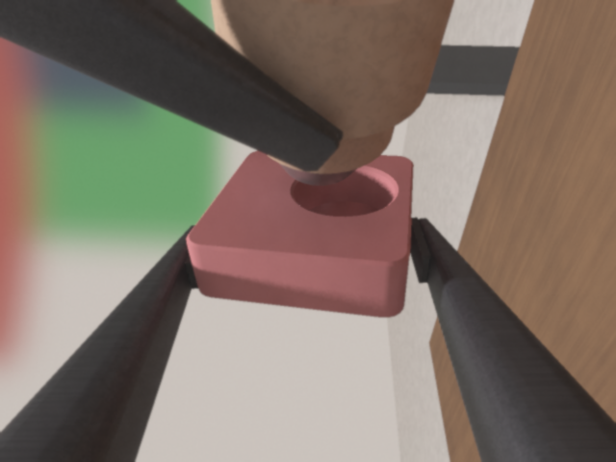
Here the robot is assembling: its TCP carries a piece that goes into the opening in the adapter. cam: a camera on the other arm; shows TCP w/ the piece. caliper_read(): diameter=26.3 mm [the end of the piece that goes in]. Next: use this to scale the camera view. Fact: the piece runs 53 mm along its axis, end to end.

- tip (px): [318, 157]
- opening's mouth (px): [343, 187]
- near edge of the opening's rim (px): [345, 215]
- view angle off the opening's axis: 61.2°
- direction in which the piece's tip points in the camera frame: [-0.03, 0.58, 0.82]
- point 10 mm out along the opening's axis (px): [343, 153]
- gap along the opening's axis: 7.4 mm
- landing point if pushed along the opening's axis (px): [319, 181]
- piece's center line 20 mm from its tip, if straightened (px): [315, 82]
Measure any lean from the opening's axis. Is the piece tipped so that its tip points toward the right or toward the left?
Its tip points toward the left.
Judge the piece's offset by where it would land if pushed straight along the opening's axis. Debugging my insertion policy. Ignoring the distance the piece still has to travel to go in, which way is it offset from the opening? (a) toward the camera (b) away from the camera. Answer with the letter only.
b
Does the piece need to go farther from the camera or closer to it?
Closer to the camera, by 4.3 mm.
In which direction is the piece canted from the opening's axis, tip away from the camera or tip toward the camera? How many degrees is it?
19.6° away
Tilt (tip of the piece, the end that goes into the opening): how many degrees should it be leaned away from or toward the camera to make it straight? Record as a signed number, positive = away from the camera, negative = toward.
-19.6°
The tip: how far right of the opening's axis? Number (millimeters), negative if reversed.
-6.7
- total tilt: 20.3°
